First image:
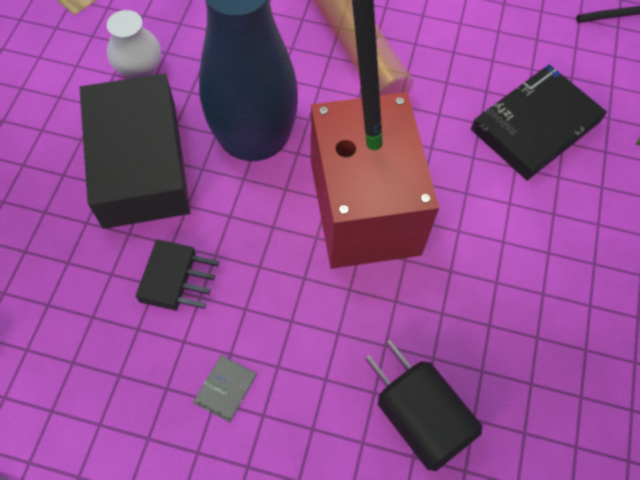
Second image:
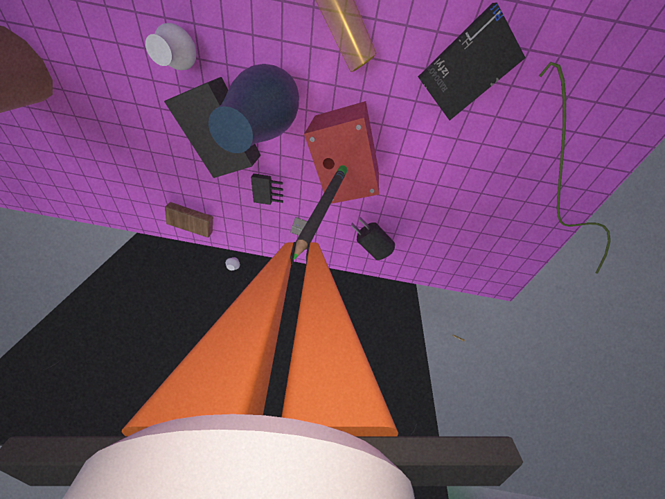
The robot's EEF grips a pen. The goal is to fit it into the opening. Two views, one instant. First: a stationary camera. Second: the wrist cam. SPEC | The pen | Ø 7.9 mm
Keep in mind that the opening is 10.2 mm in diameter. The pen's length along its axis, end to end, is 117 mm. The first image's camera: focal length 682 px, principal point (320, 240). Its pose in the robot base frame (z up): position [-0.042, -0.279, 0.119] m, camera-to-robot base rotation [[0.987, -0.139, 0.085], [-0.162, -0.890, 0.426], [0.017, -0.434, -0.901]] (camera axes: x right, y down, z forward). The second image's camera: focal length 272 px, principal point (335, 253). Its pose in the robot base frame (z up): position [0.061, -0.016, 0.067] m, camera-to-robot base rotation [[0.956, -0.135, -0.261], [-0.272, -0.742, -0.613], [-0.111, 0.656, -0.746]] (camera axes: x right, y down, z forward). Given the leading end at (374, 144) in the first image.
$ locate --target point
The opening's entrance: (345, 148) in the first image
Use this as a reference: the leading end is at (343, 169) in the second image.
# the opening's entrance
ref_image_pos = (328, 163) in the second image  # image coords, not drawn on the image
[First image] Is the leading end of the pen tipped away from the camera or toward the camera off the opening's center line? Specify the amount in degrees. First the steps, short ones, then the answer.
Leading end at (374, 144)
50 mm back along its center line: (368, 73)
If it were straight, that would be at (385, 75)
The difference has a component of 0.9 px away from the camera
At about 1.95 px/mm, that's 0.9 / 1.95 = 0.5 mm
Its rear end leans asin(0.5 / 50) = 1° that way, so its leading end points toward the camera
So: toward, 1°
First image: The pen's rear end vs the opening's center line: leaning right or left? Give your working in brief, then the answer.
Leading end at (374, 144)
50 mm back along its center line: (368, 73)
If it were straight, that would be at (385, 75)
The difference has a component of 16.8 px left
At about 2.46 px/mm, that's 16.8 / 2.46 = 6.8 mm
Its rear end leans asin(6.8 / 50) = 8° that way, so its leading end points right
So: left
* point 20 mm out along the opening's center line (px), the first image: (348, 124)
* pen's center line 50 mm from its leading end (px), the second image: (327, 197)
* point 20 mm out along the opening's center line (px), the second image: (325, 173)
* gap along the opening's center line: 7.3 mm
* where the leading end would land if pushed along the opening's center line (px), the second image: (344, 165)
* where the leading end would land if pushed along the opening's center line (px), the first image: (373, 153)
